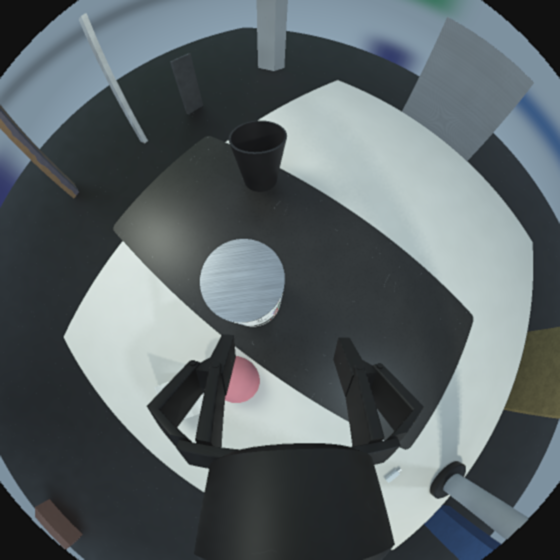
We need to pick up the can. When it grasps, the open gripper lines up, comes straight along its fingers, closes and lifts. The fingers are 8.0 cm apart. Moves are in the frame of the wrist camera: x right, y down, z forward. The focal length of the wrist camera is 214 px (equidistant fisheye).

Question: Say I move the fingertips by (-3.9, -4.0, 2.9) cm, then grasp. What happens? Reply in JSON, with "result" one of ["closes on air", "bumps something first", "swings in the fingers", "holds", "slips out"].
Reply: {"result": "holds"}
